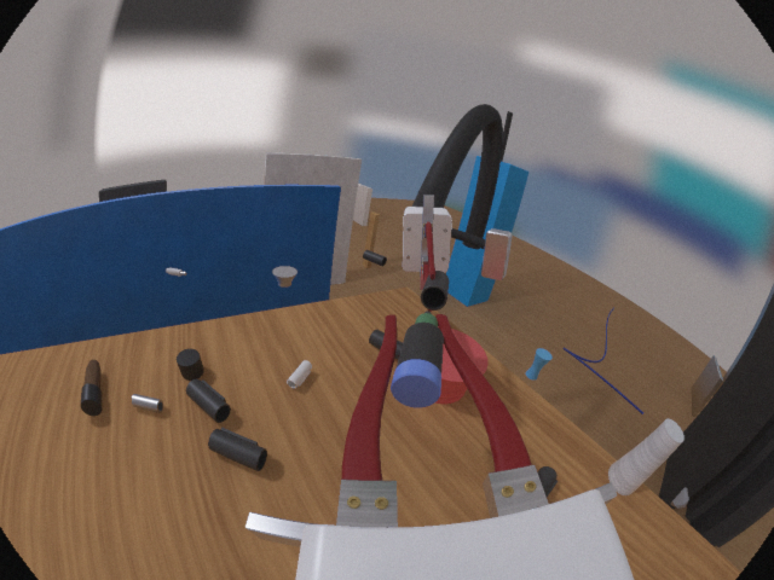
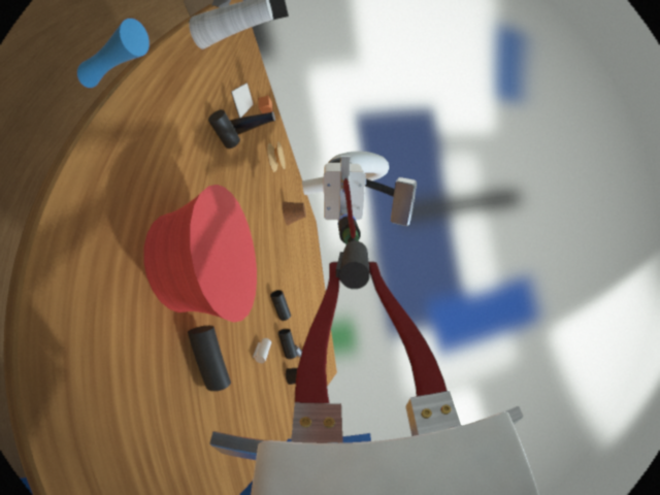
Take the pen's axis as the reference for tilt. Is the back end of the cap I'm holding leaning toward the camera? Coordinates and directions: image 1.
No.
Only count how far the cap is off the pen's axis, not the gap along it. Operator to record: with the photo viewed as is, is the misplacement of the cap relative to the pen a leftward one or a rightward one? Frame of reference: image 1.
Rightward
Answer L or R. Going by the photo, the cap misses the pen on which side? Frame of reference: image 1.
R
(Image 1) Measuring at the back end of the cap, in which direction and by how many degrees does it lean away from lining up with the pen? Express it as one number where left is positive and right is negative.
-3°
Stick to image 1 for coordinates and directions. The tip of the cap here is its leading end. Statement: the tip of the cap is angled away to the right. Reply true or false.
false
